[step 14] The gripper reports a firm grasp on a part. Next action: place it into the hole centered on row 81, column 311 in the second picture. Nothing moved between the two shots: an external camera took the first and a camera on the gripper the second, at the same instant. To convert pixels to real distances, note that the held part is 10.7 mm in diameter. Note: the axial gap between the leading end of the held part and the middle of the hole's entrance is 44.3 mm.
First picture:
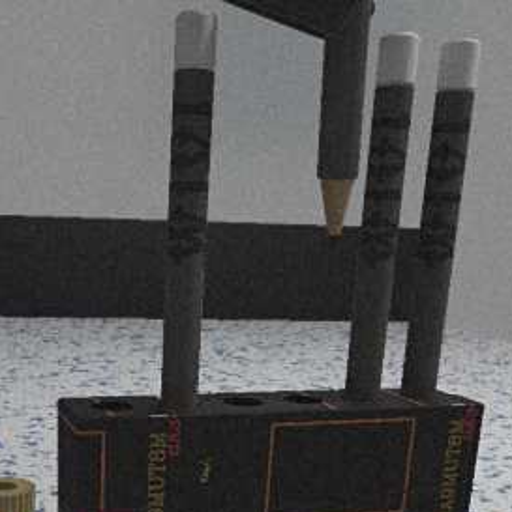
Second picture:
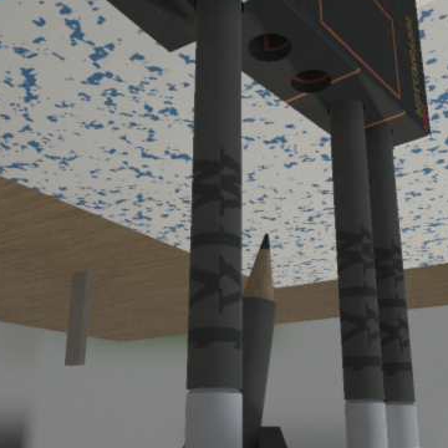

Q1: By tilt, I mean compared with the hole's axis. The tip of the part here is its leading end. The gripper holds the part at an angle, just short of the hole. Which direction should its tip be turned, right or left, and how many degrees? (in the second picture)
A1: Left, 8 degrees
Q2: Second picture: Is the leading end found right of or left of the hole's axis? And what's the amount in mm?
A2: 13.8 mm left
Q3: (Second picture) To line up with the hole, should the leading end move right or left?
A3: Right
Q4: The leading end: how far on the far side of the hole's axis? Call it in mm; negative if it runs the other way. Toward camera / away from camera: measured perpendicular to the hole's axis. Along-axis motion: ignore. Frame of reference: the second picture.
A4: 6.1
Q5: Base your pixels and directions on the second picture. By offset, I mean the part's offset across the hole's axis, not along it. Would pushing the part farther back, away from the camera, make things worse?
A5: Yes
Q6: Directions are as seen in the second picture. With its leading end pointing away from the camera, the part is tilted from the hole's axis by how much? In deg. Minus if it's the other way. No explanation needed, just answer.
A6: 1
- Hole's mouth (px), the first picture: [303, 399]
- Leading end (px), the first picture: [332, 252]
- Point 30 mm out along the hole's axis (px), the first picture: [311, 299]
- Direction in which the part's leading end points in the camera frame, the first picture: [0.02, 0.91, 0.40]
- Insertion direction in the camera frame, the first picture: [-0.03, 0.96, 0.28]
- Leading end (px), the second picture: [266, 234]
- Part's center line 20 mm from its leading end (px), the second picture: [257, 303]
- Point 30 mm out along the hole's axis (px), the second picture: [315, 176]
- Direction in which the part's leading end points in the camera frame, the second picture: [0.14, -0.94, 0.30]
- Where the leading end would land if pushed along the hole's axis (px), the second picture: [264, 95]
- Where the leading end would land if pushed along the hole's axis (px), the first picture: [317, 411]
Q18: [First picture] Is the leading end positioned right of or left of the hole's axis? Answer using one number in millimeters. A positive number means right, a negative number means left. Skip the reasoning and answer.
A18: 4.5
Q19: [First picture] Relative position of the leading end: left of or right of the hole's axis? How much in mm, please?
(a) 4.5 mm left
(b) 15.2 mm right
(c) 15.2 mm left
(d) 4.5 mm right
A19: d
